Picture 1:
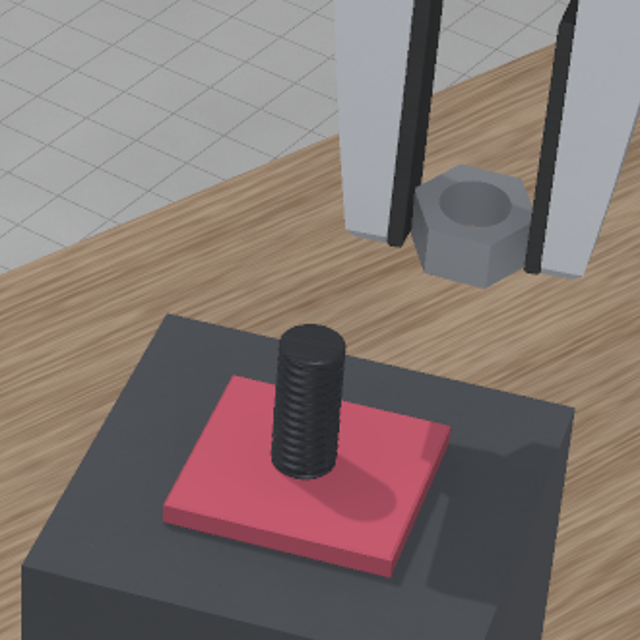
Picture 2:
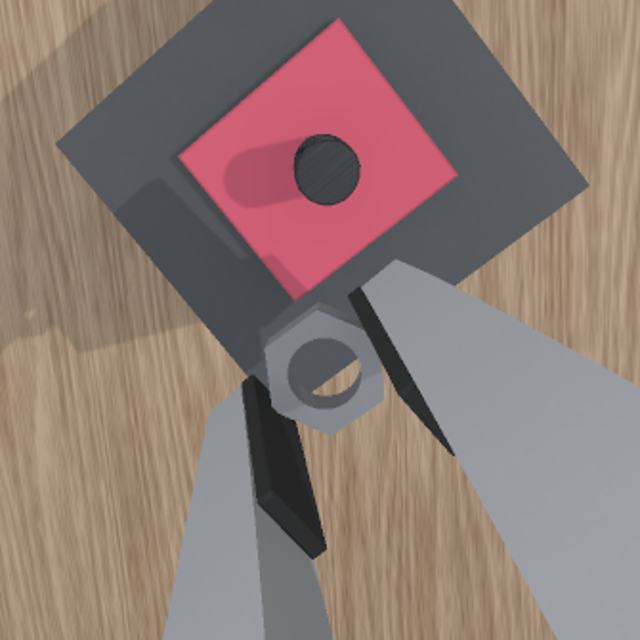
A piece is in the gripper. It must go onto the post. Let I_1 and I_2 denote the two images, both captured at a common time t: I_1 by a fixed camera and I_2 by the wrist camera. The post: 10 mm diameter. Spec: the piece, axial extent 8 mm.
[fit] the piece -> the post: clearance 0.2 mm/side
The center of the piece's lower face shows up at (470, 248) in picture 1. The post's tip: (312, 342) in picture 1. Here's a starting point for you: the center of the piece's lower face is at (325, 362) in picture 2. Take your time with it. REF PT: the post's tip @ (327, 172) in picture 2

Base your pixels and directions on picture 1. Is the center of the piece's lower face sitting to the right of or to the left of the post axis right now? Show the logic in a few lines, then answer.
Leading end at (470, 248), post at (312, 342)
Gap along the axis ≈ 6.8 mm
Pushed straight on, it lands at (465, 286)
Its miss has a component of 147.3 px to the right
Scale that way ≈ 6.89 px/mm
Offset = 147.3 / 6.89 = 21.4 mm
Final answer: Right
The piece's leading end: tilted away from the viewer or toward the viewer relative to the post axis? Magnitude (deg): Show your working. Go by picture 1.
Leading end at (470, 248)
10 mm back along its center line: (476, 195)
If it were straight, that would be at (476, 192)
The difference has a component of 3.3 px toward the viewer
At about 3.94 px/mm, that's 3.3 / 3.94 = 0.8 mm
Its rear end leans asin(0.8 / 10) = 5° that way, so its leading end points away from the viewer
Final answer: Away, 5°
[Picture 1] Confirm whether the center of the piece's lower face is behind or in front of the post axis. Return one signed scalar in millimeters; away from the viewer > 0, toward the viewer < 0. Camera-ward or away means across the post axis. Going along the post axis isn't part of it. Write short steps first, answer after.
Leading end at (470, 248), post at (312, 342)
Gap along the axis ≈ 6.8 mm
Pushed straight on, it lands at (465, 286)
Its miss has a component of 70.7 px away from the viewer
Scale that way ≈ 4.11 px/mm
Offset = 70.7 / 4.11 = 17.2 mm
Final answer: 17.2
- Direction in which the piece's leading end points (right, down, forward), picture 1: [-0.03, 0.71, 0.70]
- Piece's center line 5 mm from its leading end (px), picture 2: (324, 369)
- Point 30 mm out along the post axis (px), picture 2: (338, 191)
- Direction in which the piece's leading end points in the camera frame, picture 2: [0.19, -0.23, 0.95]
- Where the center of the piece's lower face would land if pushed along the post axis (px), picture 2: (324, 351)
